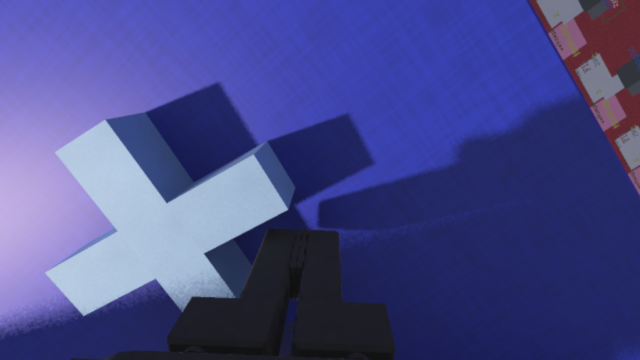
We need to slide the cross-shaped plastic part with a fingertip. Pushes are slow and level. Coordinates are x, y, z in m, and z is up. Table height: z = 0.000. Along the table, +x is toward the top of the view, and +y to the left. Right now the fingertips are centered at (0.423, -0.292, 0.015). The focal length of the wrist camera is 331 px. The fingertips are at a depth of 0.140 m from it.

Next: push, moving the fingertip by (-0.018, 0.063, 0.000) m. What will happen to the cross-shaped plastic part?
It slides, and turns clockwise by about 40° (seen from above).
